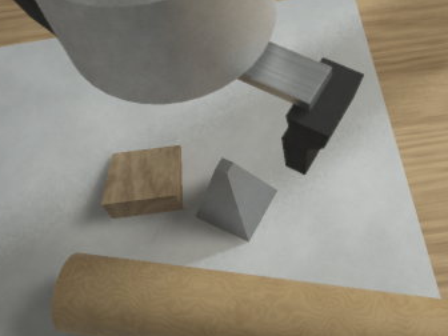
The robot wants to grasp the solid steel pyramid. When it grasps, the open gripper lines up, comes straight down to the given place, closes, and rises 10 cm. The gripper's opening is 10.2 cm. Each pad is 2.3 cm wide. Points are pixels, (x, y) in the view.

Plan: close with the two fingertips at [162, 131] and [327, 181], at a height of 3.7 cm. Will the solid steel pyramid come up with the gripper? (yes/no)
yes
